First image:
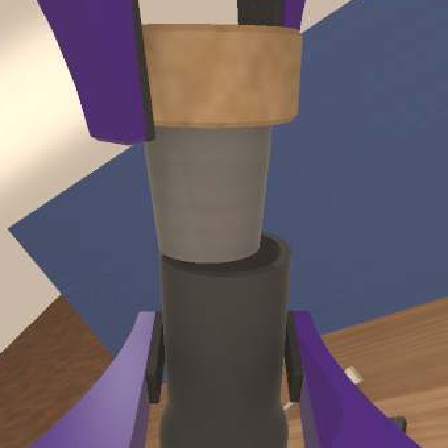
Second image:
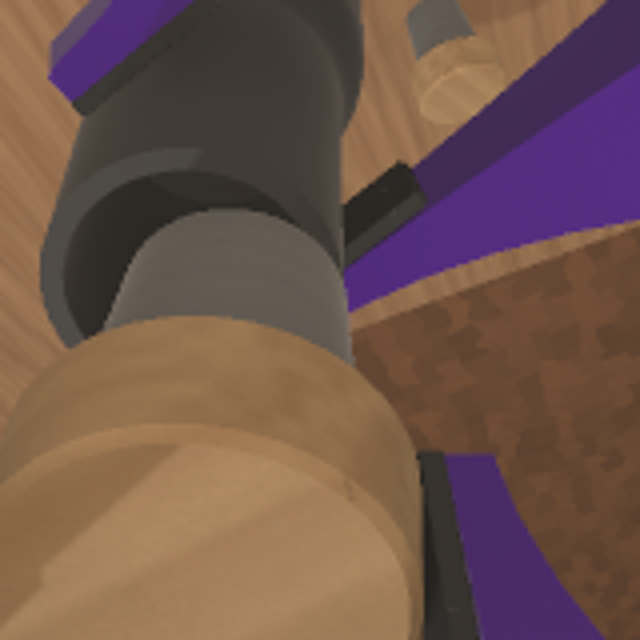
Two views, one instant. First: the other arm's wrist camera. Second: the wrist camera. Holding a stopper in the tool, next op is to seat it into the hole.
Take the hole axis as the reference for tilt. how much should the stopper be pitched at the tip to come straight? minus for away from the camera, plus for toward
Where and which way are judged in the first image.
-2°
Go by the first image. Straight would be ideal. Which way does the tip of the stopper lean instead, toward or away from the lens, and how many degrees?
Toward the lens, 2°
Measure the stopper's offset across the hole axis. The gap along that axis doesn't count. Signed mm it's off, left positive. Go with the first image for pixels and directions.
3.6 mm
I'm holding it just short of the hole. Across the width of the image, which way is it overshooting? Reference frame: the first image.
To the left.
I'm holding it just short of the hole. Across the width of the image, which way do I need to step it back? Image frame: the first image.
To the right.
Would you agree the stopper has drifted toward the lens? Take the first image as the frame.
Yes
